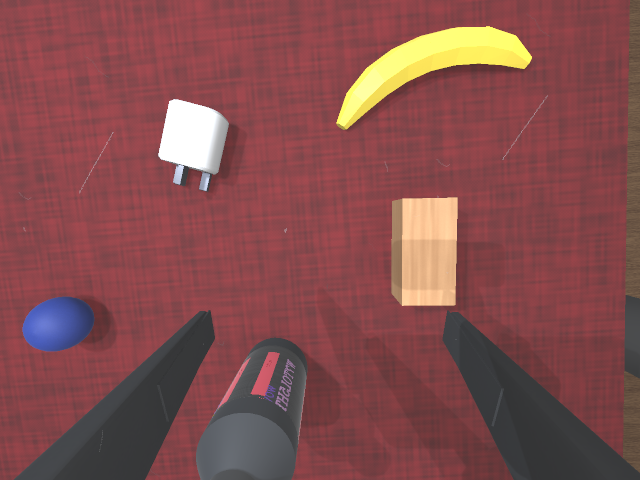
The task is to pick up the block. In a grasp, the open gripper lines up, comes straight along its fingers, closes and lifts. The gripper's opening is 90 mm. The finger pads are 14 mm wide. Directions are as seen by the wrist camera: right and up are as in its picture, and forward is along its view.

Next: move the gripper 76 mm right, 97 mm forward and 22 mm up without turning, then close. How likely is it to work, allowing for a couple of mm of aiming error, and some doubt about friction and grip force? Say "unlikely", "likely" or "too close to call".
likely

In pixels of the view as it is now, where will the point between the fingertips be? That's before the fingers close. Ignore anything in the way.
[427, 254]

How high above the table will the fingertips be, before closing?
32 mm

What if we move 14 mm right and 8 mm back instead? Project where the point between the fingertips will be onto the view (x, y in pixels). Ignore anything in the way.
[367, 331]

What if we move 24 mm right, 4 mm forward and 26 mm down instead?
[387, 387]

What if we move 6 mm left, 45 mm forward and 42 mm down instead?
[313, 377]

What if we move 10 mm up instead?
[327, 299]

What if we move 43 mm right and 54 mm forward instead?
[398, 297]

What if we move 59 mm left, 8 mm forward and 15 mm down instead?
[186, 354]

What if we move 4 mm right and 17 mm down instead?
[336, 369]
